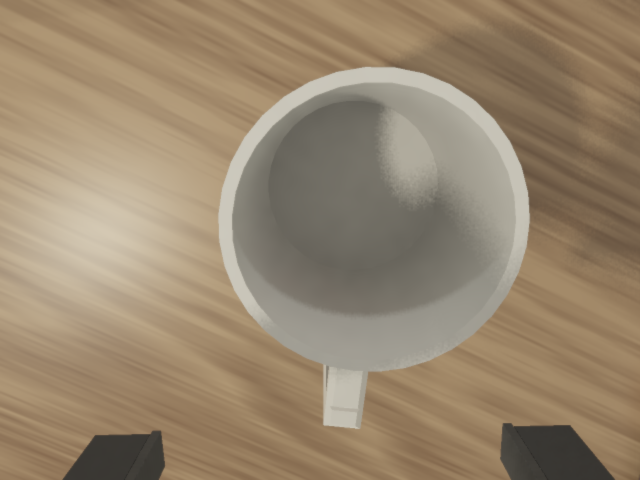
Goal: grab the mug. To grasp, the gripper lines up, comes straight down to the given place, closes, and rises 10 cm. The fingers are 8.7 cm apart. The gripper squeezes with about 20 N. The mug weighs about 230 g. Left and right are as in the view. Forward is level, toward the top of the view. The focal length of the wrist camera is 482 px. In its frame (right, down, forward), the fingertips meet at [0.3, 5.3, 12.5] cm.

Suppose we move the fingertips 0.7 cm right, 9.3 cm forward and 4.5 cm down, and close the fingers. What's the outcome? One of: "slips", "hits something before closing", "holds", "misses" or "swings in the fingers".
slips
